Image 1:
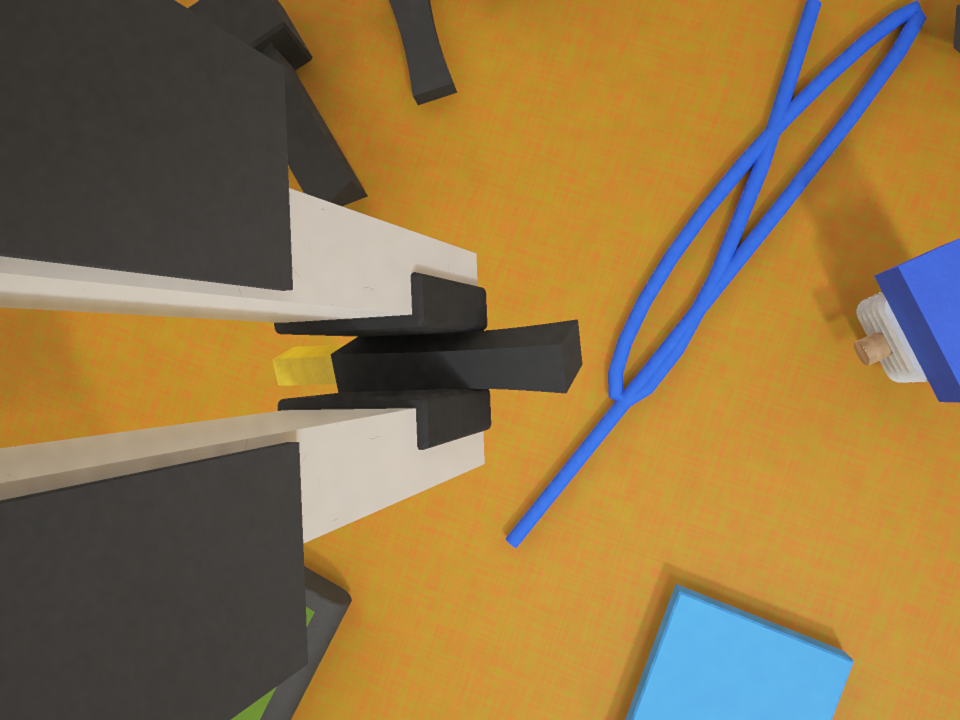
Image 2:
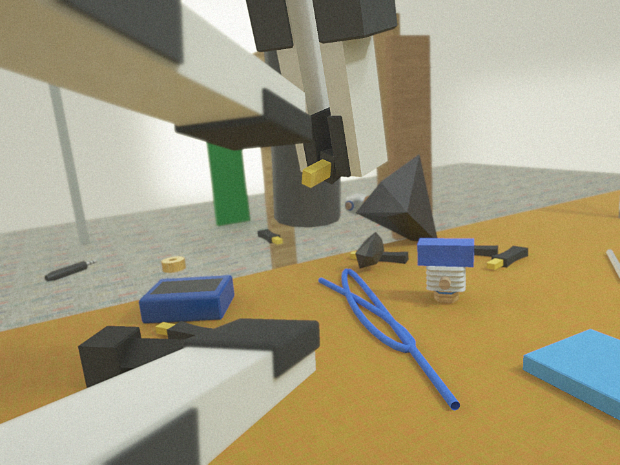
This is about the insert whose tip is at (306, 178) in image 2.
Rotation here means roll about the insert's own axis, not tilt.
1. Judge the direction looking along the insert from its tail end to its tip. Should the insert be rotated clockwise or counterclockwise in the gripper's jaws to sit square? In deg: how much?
18 degrees clockwise

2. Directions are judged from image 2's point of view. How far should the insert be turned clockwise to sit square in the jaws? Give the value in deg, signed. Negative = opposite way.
-18

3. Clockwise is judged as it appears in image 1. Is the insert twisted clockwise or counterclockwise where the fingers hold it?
Counterclockwise

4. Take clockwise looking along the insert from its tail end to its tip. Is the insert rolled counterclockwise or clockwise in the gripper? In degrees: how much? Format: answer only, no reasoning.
18 degrees counterclockwise
